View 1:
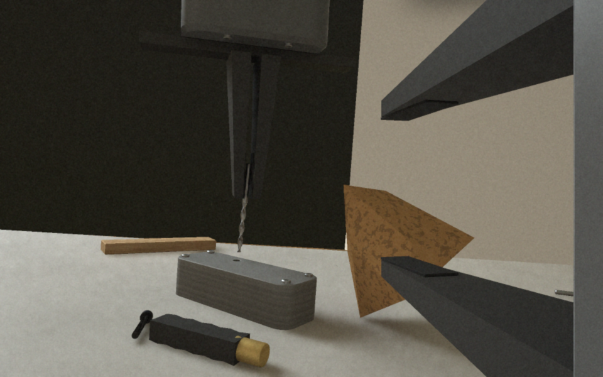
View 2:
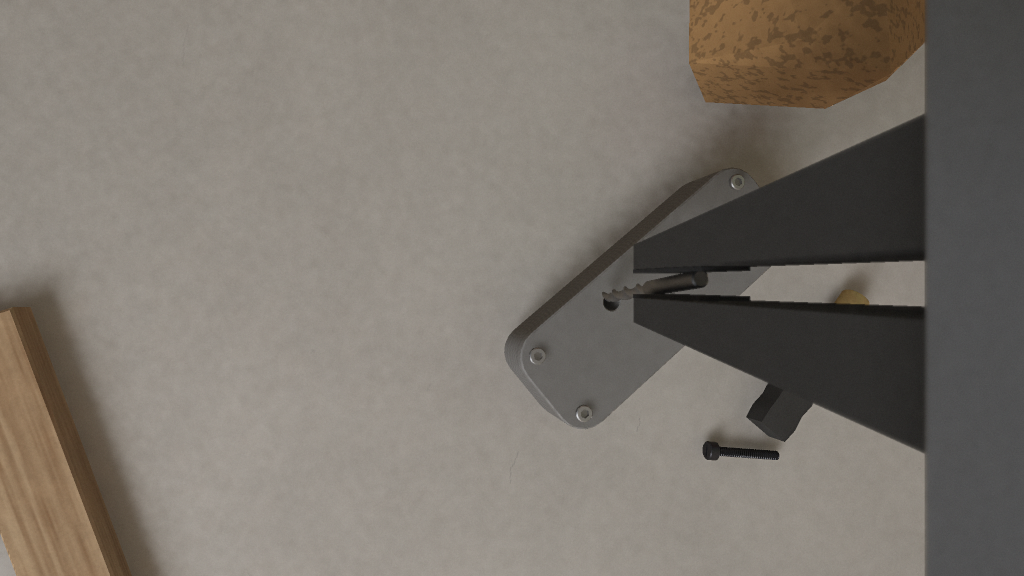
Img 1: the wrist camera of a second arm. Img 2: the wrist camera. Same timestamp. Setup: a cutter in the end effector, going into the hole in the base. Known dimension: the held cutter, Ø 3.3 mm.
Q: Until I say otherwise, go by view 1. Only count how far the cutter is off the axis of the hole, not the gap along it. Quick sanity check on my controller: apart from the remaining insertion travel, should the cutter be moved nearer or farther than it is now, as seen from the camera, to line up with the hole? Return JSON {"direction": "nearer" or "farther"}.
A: {"direction": "nearer"}

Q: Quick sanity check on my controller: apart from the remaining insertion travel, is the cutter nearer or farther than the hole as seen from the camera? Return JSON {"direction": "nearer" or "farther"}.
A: {"direction": "farther"}

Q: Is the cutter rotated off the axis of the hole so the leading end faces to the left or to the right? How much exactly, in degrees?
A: left, 3°

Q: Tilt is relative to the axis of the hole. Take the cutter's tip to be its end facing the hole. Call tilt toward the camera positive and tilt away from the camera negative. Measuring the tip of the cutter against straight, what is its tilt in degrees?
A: +3°

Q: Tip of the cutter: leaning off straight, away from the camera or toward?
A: Toward
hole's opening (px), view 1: (236, 260)
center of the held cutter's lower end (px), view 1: (239, 252)
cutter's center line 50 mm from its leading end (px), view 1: (248, 170)
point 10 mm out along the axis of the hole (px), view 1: (238, 243)
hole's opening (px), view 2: (611, 301)
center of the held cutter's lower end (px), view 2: (606, 296)
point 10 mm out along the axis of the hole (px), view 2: (626, 301)
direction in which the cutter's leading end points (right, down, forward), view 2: [-0.17, 0.08, 0.98]
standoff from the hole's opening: 4 mm
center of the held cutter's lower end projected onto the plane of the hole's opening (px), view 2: (600, 296)
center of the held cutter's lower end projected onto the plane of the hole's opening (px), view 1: (238, 259)
